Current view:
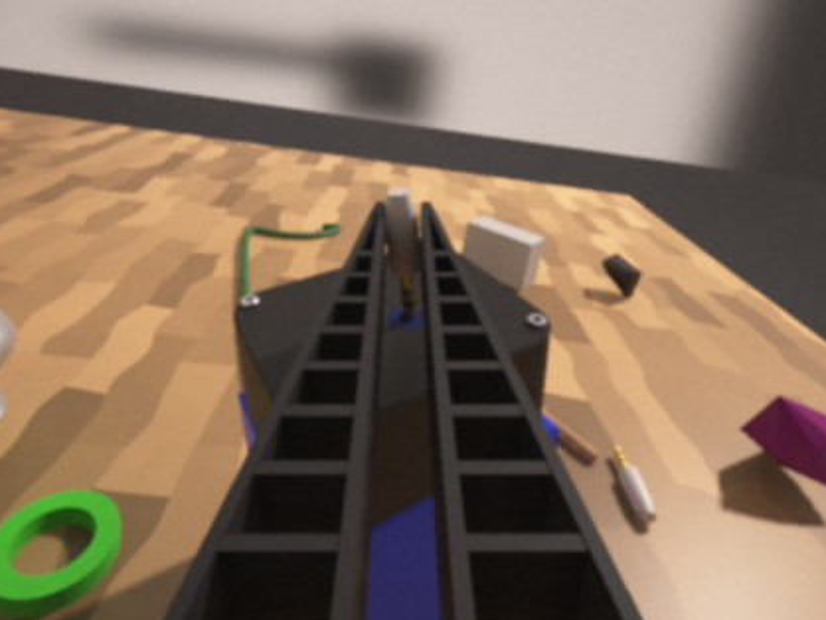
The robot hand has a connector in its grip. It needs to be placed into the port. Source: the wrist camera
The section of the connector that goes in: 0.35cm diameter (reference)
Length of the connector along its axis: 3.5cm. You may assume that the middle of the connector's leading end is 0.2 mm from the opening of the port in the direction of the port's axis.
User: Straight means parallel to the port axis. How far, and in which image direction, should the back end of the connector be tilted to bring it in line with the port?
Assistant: 4° to the right

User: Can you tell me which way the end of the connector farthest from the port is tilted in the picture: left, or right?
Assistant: Left

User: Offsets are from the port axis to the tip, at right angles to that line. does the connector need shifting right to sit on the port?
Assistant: no

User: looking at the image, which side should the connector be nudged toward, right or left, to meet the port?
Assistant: left

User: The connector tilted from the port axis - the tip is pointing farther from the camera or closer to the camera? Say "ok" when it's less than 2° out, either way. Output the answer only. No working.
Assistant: ok

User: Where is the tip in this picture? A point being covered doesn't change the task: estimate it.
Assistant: (410, 316)

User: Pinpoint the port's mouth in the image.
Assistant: (406, 317)

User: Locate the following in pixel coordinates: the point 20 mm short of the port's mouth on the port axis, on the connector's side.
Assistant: (405, 247)

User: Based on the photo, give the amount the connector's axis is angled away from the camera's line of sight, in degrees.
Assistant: 55°

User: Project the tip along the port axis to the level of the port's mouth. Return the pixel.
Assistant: (410, 317)

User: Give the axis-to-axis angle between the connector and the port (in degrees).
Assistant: 4°
